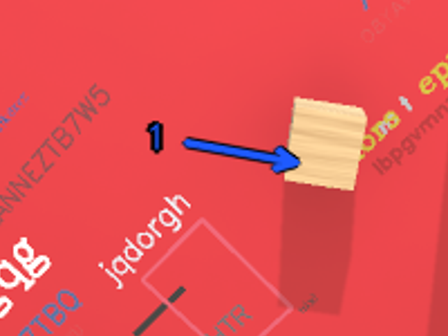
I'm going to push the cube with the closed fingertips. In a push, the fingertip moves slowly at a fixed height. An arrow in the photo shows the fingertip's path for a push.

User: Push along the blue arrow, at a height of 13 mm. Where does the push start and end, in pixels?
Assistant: From (187, 142) to (295, 162)

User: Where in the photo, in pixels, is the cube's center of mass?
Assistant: (323, 143)

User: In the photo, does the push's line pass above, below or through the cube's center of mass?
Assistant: Below it

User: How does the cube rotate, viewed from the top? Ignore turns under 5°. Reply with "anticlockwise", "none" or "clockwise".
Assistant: anticlockwise
